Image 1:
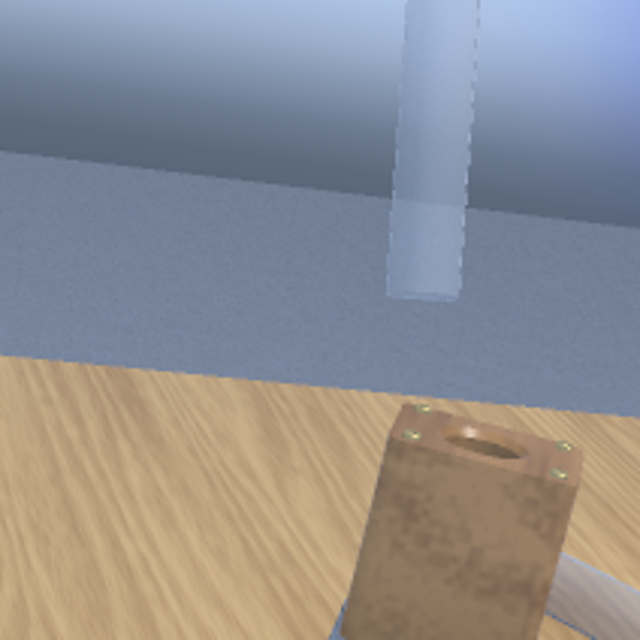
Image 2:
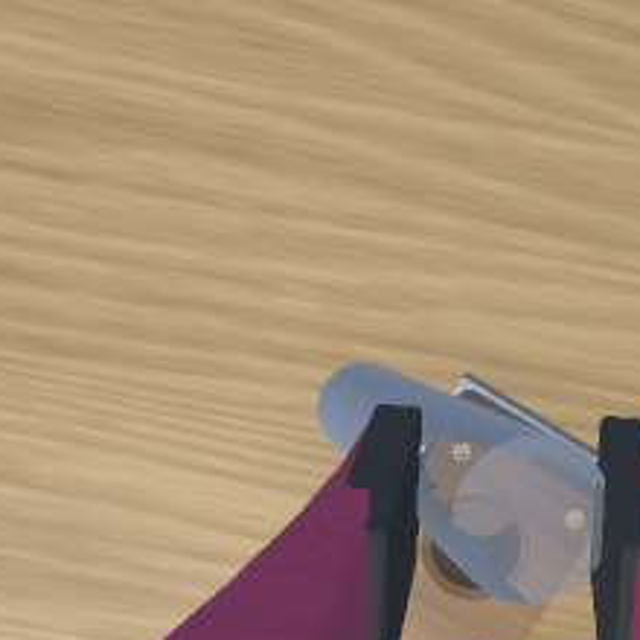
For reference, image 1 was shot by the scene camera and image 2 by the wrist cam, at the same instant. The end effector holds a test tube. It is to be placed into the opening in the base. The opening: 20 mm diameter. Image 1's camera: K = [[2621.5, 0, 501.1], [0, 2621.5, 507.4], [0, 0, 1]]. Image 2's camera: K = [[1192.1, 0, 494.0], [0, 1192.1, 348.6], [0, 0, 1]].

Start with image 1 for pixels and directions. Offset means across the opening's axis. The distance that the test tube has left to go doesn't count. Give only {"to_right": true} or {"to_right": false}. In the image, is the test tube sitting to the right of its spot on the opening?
{"to_right": false}
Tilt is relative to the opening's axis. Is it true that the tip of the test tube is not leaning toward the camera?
No
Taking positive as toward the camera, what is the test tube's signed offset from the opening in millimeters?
+35 mm
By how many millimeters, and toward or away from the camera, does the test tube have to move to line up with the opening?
35 mm away from the camera.
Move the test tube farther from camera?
Yes
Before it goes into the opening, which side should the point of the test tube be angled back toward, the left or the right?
It should be angled back toward the left.
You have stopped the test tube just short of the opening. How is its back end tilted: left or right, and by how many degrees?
Left, 10°
